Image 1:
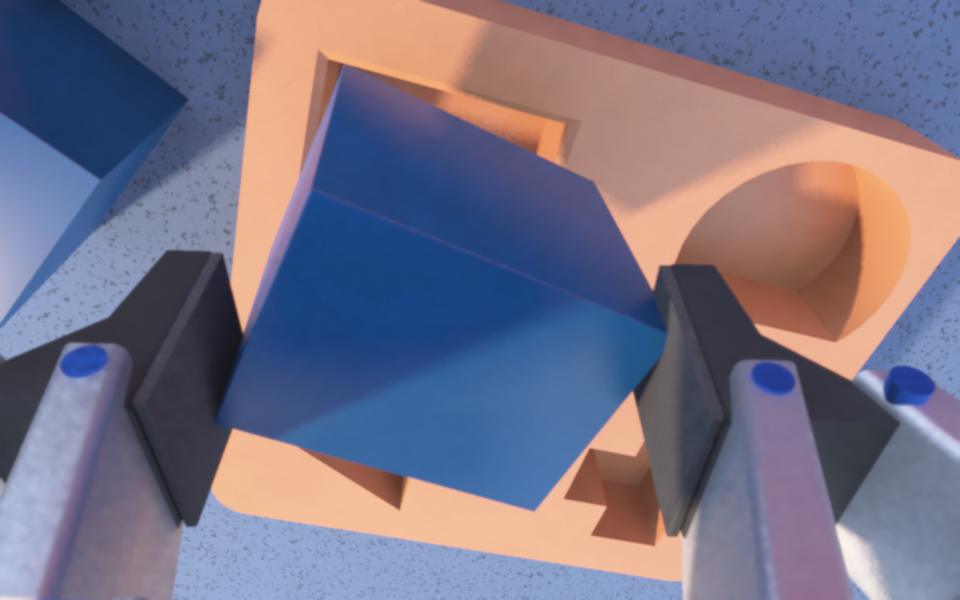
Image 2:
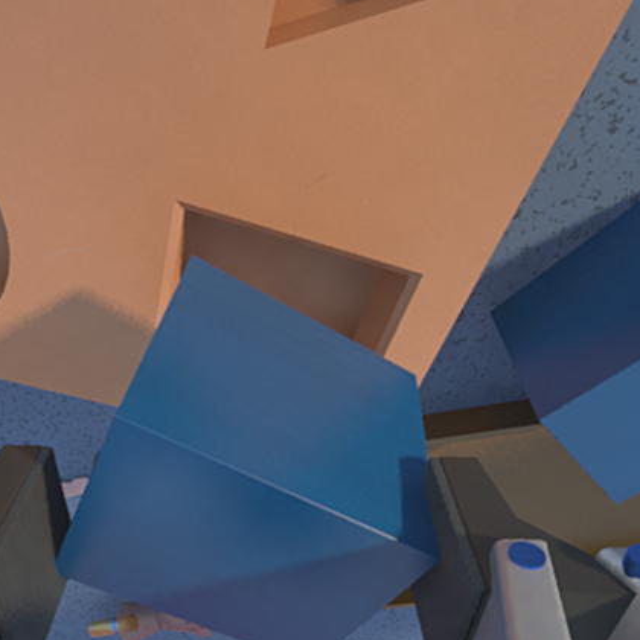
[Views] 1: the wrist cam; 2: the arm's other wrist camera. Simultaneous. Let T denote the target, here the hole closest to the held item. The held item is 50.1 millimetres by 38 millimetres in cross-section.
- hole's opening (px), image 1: [429, 181]
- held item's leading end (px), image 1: [432, 212]
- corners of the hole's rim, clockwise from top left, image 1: [326, 61], [569, 127], [514, 280], [300, 231]
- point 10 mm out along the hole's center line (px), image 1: [427, 201]
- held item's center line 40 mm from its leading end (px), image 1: [440, 339]
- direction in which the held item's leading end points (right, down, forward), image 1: [-0.09, -0.56, 0.82]
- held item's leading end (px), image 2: [266, 387]
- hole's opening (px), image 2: [276, 326]
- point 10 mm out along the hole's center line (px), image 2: [274, 348]
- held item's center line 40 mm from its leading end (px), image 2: [241, 524]
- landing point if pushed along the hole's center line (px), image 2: [270, 336]
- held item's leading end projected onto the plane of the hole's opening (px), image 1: [435, 169]
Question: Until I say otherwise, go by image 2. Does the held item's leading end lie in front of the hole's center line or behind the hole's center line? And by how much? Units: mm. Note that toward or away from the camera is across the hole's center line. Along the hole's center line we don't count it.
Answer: behind, 2.9 mm
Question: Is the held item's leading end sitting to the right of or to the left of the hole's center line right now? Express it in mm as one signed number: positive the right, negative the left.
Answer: -1.2
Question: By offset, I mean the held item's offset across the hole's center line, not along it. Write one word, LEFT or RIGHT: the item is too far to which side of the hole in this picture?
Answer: LEFT
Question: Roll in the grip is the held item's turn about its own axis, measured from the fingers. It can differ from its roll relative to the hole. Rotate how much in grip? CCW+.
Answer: +26°
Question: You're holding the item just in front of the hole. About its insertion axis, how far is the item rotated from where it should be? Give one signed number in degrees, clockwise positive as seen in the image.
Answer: +12°
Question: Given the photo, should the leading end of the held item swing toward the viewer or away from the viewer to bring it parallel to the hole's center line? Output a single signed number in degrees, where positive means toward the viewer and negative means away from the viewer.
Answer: 1
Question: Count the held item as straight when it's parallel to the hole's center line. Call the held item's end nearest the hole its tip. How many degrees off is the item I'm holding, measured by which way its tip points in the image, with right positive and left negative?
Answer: 4°
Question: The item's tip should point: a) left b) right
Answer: a
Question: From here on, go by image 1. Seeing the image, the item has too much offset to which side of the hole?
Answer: The right
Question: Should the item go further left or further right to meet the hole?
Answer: left
